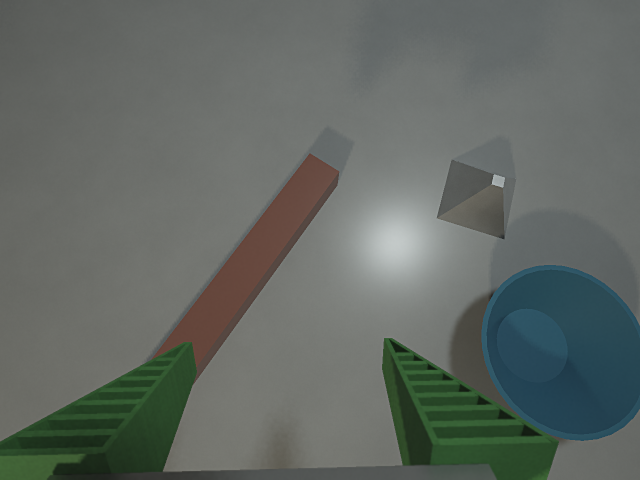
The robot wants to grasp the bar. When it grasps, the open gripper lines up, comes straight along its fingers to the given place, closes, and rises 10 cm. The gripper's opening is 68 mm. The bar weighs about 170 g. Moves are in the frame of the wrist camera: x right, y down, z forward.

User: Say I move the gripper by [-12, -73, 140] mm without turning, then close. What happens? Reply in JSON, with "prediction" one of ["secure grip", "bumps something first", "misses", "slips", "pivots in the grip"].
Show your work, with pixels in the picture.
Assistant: Open fingertips: [246, 200] and [333, 199]
Their height above the table: 24 mm
Way in: clear.
The fingers overlap it by 8 mm from their tips.
They meet a corner or a slope.
That's too steep for friction to hold.
Answer: {"prediction": "slips"}

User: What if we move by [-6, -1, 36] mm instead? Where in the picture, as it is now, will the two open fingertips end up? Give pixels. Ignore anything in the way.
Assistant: [210, 328] and [355, 325]

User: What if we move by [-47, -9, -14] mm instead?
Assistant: [30, 344] and [244, 340]

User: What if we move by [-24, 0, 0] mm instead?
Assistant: [128, 357] and [317, 353]

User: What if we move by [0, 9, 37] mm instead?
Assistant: [224, 347] and [368, 344]

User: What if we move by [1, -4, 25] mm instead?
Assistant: [217, 327] and [373, 324]

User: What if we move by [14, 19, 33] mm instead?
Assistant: [252, 373] and [400, 369]

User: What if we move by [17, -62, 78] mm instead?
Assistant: [272, 207] and [385, 205]
